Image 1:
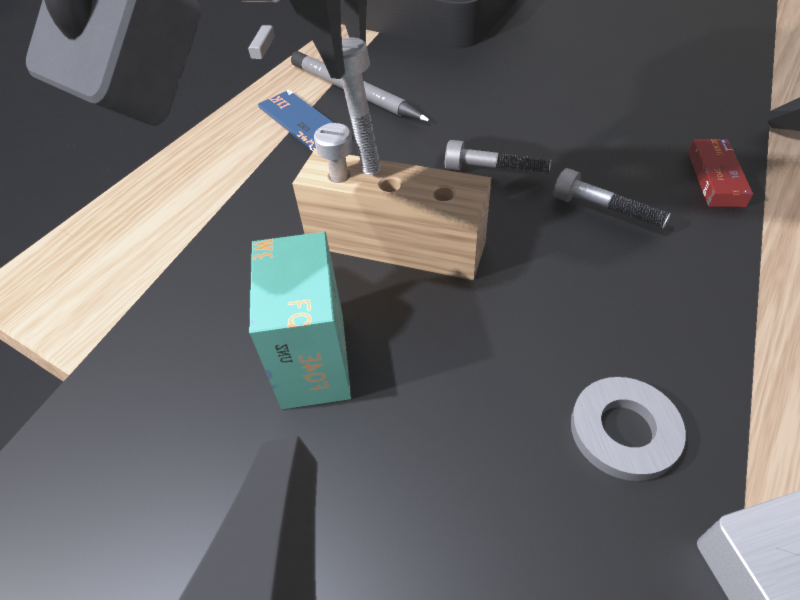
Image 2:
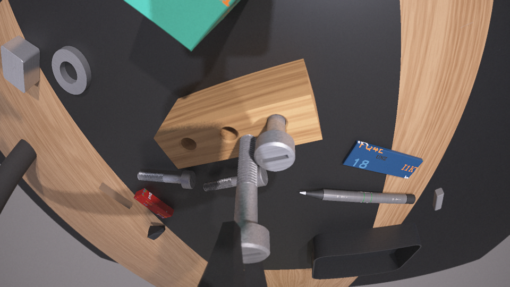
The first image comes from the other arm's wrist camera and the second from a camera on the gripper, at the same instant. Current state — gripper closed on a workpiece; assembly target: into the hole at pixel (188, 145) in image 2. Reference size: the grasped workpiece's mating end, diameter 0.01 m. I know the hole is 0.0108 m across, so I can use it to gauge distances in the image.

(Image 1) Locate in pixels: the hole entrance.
(443, 192)
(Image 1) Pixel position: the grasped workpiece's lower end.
(371, 169)
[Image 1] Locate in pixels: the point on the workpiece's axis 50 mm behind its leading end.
(352, 81)
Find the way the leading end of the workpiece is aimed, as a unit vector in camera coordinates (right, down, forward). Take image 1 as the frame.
[0.14, 0.65, 0.74]
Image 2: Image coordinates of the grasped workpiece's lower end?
(248, 140)
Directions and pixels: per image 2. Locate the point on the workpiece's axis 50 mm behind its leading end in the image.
(245, 219)
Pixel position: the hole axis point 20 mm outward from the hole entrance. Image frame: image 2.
(178, 168)
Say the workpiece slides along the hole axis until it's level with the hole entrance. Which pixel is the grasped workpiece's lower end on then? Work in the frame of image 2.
(249, 136)
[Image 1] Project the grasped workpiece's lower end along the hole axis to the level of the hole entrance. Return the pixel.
(372, 175)
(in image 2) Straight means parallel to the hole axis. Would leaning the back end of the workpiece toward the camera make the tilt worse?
Yes
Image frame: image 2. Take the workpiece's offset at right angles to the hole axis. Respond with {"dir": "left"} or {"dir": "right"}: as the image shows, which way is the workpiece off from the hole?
{"dir": "right"}
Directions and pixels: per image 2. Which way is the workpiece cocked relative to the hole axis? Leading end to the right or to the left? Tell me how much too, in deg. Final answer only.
Left, 4 deg
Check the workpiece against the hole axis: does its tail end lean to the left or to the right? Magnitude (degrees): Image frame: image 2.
Right, 4 deg
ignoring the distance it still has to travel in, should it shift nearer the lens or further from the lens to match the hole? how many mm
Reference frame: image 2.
further from the lens, 23.1 mm
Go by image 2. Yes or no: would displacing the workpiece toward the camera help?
No
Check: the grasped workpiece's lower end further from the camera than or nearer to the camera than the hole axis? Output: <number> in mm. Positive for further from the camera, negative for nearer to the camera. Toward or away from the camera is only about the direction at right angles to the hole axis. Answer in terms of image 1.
17.1
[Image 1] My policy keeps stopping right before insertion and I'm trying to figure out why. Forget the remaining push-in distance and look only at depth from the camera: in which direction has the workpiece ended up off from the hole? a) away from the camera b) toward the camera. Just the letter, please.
a
